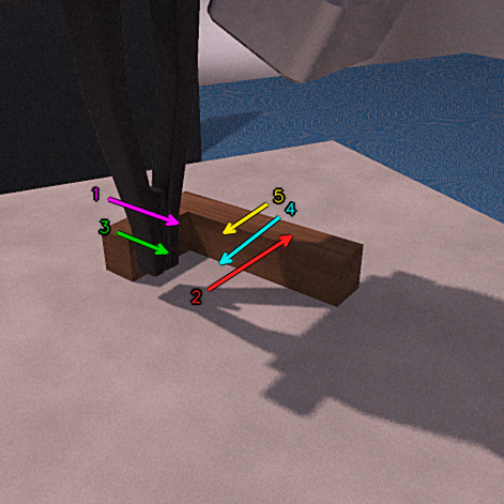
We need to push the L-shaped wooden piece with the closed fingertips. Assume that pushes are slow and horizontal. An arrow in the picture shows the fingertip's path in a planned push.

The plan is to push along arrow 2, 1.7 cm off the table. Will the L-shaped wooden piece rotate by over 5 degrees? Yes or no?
Yes
